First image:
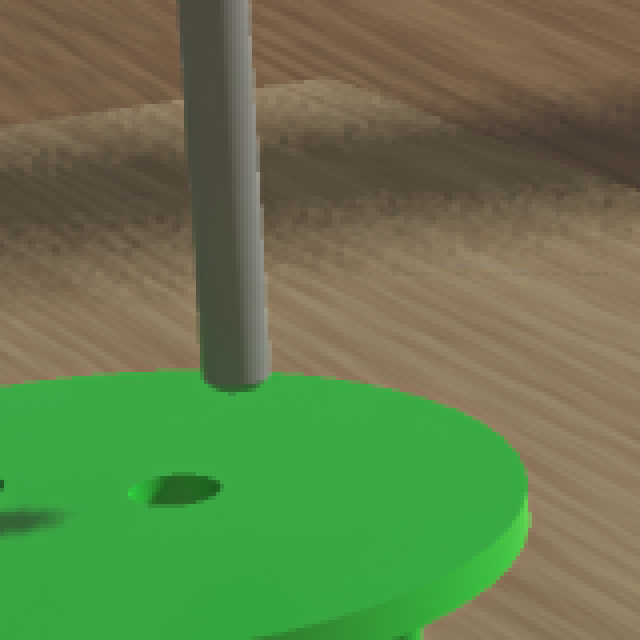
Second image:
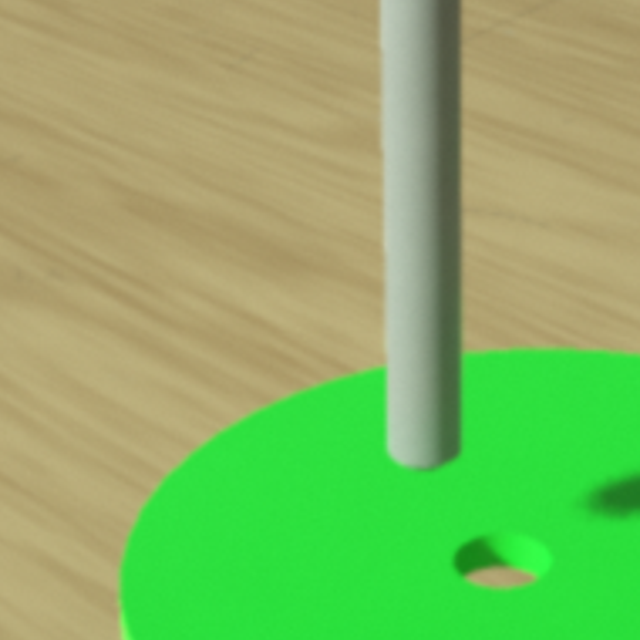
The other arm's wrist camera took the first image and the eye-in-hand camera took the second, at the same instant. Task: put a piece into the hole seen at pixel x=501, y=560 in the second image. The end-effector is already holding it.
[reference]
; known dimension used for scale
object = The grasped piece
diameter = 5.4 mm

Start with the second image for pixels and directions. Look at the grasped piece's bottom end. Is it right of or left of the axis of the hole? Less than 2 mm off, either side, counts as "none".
left

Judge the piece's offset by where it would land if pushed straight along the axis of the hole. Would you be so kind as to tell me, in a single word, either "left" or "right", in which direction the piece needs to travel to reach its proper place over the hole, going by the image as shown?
right

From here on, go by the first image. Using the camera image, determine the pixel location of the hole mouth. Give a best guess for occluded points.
(175, 490)

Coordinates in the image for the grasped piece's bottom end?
(236, 385)

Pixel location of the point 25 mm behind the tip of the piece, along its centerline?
(217, 69)

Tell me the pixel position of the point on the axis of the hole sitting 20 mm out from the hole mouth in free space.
(158, 244)

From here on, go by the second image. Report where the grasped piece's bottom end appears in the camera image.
(425, 458)

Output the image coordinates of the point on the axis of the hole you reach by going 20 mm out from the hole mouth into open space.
(503, 319)

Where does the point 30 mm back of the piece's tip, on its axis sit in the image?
(422, 68)

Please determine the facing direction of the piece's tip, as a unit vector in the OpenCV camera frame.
[-0.03, 0.92, 0.39]

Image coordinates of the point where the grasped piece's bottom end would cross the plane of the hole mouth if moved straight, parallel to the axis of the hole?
(426, 562)

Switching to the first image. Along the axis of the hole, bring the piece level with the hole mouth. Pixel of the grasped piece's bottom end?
(243, 493)

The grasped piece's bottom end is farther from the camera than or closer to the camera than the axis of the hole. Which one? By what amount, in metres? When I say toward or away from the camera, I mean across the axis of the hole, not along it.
closer, 0.0019 m

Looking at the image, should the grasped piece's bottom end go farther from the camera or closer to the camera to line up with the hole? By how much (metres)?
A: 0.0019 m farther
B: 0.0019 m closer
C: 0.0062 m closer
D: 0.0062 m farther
A
